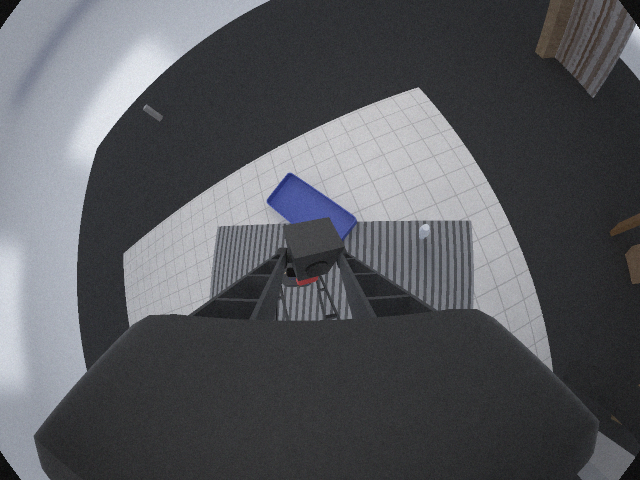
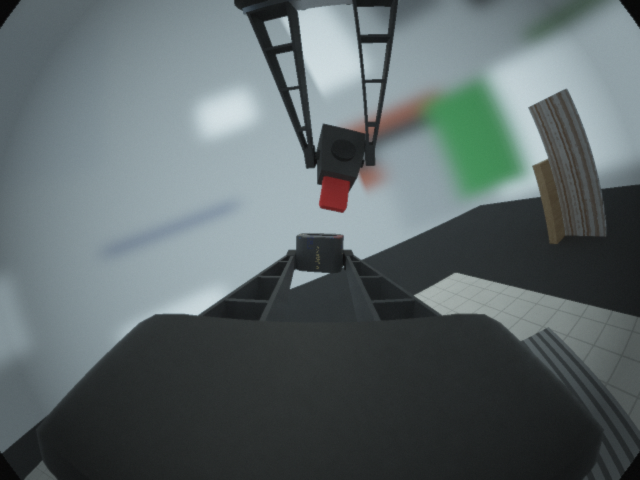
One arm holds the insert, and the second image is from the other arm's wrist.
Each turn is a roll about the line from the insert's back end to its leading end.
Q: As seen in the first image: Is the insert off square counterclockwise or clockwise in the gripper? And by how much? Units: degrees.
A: 19.0° counterclockwise
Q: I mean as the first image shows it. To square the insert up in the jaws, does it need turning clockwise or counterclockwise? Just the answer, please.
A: clockwise
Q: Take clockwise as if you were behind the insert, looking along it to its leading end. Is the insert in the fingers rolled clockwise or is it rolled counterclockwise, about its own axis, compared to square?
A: counterclockwise
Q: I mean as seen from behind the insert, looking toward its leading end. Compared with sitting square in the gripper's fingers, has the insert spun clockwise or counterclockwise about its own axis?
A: counterclockwise
